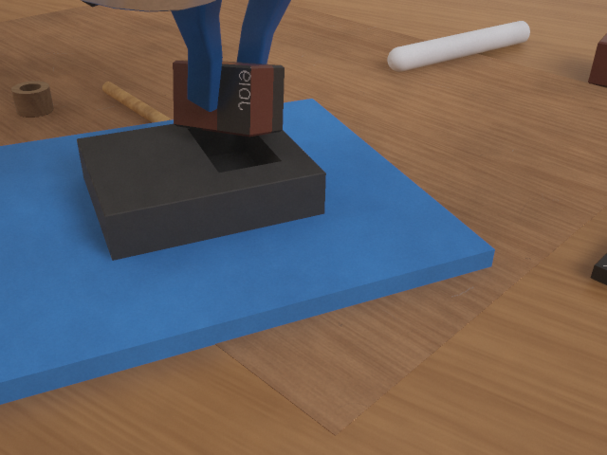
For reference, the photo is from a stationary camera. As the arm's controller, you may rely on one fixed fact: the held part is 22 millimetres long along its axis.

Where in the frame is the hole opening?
(232, 144)
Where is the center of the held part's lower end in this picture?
(227, 129)
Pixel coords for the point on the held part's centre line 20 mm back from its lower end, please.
(228, 69)
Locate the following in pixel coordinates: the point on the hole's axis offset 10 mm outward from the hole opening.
(231, 117)
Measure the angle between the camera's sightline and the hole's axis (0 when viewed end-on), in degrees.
65 deg
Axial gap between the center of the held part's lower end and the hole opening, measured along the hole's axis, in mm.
4.3 mm
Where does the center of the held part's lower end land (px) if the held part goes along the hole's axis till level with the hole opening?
(228, 140)
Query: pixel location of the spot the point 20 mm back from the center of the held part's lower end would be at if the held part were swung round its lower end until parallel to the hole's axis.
(224, 72)
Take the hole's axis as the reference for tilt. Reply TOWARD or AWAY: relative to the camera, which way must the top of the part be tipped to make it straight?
TOWARD
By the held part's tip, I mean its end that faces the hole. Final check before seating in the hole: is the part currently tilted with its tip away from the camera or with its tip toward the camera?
It is tilted with its tip 16° toward the camera.
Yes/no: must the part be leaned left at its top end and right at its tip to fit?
yes
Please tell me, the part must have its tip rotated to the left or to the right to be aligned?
To the right.
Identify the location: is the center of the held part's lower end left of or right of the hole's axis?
Left
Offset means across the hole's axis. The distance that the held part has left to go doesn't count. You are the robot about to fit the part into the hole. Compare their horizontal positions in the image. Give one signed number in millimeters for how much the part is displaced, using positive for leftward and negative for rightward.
+1.3 mm
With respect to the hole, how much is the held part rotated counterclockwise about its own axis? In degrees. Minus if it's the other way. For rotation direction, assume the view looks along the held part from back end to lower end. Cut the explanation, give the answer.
32
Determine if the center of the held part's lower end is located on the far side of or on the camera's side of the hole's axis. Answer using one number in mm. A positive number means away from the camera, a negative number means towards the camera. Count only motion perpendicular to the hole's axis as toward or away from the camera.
3.0
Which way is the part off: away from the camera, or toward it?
away
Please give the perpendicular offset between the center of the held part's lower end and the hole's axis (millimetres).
3.2 mm
